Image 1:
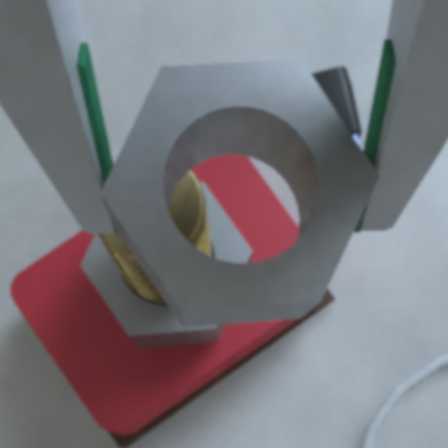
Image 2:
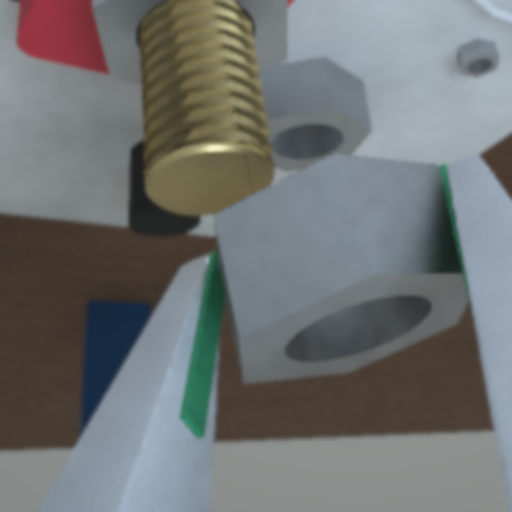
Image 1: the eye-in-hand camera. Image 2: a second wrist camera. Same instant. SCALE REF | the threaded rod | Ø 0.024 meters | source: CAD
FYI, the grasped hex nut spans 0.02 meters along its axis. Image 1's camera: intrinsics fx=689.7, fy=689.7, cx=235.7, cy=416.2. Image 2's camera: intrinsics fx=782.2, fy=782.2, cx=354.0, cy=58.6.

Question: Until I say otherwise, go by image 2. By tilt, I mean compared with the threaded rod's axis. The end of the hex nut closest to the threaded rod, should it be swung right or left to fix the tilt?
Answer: It should be swung right.

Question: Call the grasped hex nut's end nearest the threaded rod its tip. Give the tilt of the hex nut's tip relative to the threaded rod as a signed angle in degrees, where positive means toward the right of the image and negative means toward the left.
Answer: -5°

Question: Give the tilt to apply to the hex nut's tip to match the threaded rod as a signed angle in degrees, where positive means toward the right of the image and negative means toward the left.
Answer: +5°

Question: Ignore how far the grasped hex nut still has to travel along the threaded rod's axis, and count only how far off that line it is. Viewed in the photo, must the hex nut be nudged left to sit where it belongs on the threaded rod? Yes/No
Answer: Yes

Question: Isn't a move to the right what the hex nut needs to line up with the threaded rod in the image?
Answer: No

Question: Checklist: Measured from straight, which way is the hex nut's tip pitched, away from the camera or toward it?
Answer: The tip is pitched 2° toward the camera.

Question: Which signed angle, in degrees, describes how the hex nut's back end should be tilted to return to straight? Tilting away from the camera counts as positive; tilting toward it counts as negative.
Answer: -2°

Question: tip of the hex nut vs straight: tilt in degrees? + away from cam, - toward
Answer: -2°
